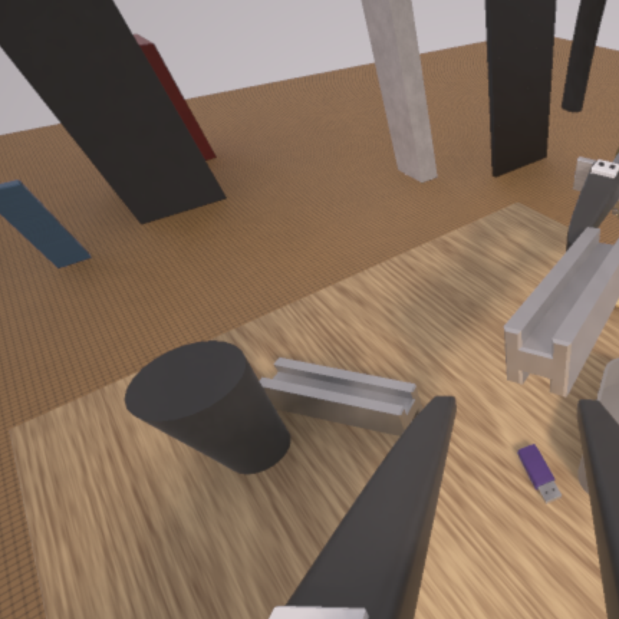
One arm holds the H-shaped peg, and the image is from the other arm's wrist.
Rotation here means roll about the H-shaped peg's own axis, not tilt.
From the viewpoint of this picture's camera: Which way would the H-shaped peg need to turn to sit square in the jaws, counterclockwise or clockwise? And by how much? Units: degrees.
7° clockwise
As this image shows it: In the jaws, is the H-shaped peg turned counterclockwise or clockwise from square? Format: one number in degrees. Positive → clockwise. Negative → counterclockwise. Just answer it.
-7
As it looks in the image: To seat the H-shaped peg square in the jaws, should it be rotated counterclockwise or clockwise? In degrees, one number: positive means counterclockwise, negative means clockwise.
-7
